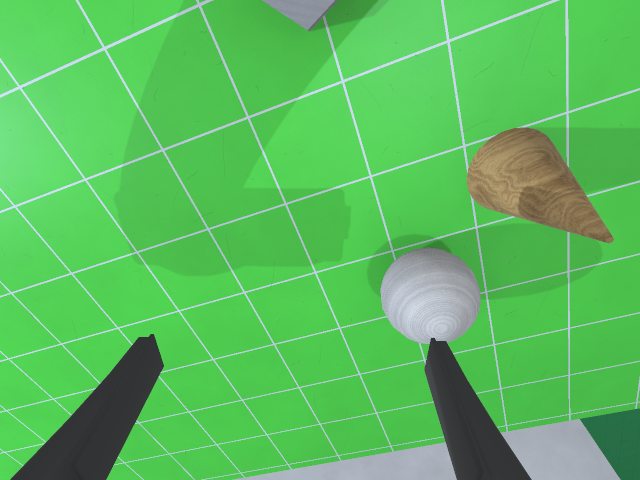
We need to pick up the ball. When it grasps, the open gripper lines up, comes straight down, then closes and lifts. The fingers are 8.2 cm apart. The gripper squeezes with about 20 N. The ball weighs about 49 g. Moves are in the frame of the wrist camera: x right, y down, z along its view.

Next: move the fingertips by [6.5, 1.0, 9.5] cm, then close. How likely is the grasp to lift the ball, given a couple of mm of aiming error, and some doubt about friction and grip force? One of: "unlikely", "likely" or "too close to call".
likely

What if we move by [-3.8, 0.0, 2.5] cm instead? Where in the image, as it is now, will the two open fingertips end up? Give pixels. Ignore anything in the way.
[89, 329] and [304, 331]

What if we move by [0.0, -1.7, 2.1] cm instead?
[186, 284] and [409, 287]
